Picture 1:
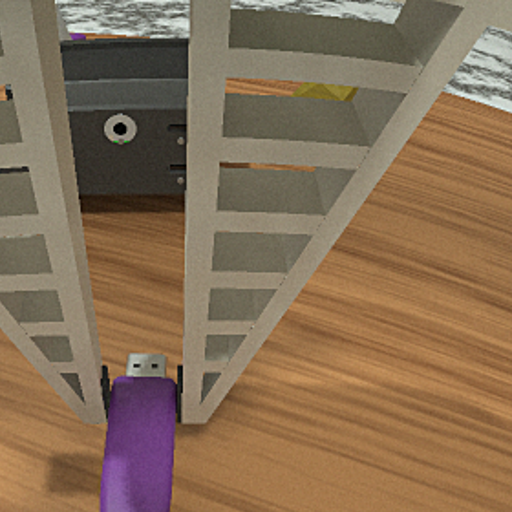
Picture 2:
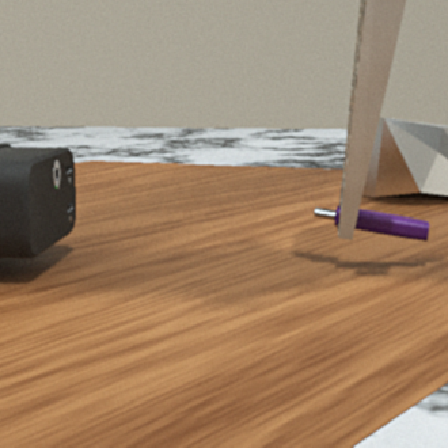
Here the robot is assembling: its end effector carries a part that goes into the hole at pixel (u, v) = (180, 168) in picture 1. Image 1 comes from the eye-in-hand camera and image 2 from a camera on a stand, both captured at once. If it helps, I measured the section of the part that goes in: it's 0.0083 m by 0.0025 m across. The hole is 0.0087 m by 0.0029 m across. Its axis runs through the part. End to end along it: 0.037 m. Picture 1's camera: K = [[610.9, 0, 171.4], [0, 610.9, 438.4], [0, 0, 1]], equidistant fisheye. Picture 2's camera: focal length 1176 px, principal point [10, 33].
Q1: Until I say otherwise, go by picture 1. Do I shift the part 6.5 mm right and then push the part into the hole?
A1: Not yet. Swing the part's tail end 9.6° toward the camera, pivoting on its tip. Then make that move, and slide it straight in.
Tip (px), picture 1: [147, 356]
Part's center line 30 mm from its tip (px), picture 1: [136, 488]
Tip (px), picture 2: [314, 211]
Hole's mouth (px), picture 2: [69, 207]
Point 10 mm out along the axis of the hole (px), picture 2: [96, 207]
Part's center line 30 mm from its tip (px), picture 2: [406, 227]
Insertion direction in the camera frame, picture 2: [-0.96, 0.03, 0.27]
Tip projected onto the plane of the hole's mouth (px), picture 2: [65, 210]
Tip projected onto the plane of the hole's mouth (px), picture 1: [160, 169]
